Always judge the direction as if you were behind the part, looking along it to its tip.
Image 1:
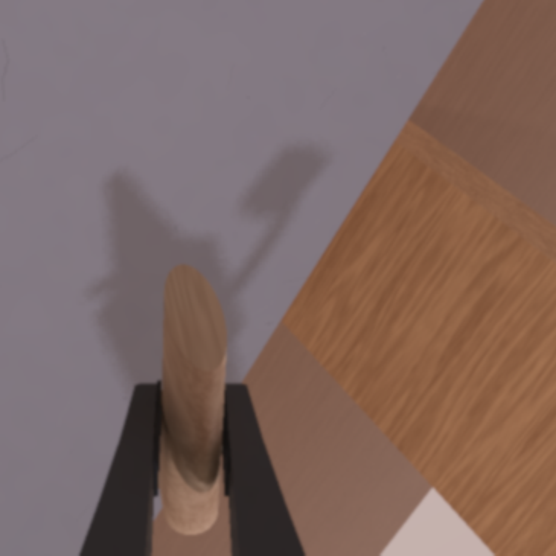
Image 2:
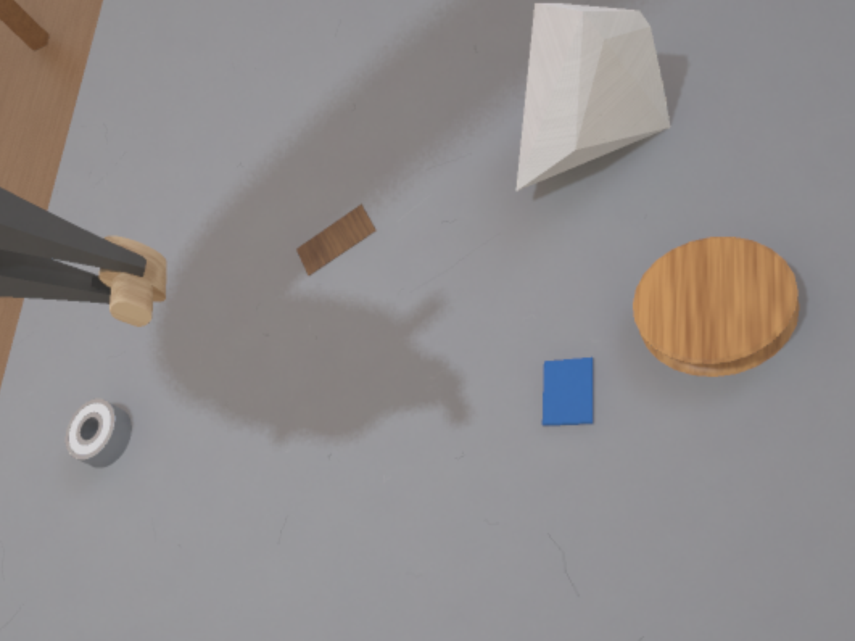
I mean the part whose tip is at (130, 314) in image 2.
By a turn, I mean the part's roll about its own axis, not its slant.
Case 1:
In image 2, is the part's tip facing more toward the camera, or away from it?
Toward
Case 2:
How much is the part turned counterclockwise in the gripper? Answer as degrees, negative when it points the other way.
+8.8
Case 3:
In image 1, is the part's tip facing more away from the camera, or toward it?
Away
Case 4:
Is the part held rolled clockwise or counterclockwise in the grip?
Counterclockwise
